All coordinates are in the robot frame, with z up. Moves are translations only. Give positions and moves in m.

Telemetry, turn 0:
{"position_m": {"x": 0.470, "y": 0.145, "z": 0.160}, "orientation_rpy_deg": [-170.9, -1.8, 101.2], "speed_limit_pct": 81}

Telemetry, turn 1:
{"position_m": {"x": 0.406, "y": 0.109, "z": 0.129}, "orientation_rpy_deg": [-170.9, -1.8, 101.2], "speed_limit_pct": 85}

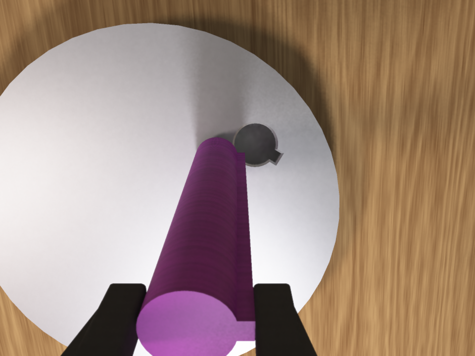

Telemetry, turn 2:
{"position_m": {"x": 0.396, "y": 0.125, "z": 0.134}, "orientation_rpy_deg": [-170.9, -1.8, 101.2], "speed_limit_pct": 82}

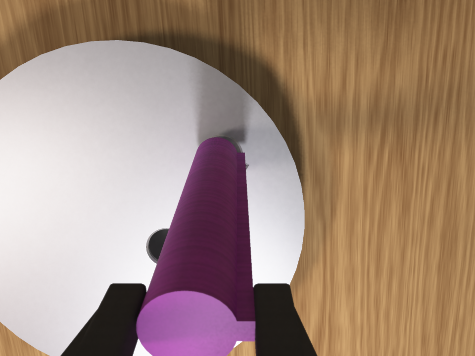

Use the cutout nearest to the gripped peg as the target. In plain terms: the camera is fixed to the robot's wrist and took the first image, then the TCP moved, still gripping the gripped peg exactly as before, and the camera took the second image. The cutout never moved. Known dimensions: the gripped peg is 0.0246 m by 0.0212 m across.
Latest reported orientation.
[-170.9, -1.8, 101.2]
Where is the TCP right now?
{"x": 0.396, "y": 0.125, "z": 0.134}
